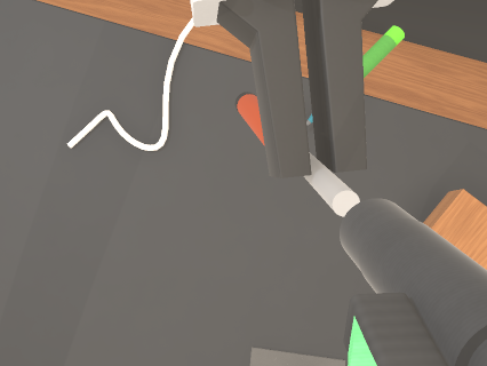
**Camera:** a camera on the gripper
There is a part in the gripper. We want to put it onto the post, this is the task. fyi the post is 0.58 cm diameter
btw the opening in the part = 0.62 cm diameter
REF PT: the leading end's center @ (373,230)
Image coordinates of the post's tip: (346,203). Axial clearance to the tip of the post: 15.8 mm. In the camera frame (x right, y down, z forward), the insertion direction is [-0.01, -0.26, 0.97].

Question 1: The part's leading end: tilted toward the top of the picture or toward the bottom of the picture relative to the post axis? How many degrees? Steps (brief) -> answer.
Leading end at (373,230)
30 mm back along its center line: (462,318)
If it were straight, that would be at (462,320)
The difference has a component of 1.6 px toward the top of the picture
At about 7.52 px/mm, that's 1.6 / 7.52 = 0.2 mm
Its rear end leans asin(0.2 / 30) = 0° that way
Answer: 0°
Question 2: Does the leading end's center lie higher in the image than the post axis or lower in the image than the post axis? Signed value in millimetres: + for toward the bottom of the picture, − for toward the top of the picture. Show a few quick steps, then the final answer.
Leading end at (373,230), post at (346,203)
Gap along the axis ≈ 15.8 mm
Pushed straight on, it lands at (345,202)
Its miss has a component of 0.7 px toward the top of the picture
Scale that way ≈ 4.61 px/mm
Offset = 0.7 / 4.61 = 0.2 mm
Answer: -0.2
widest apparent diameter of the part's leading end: 70 px
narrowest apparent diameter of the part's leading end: 62 px
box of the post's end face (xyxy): [332, 190, 359, 216]
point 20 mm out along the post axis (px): (382,240)
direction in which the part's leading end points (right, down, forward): [-0.01, -0.25, 0.97]
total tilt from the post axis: 0°
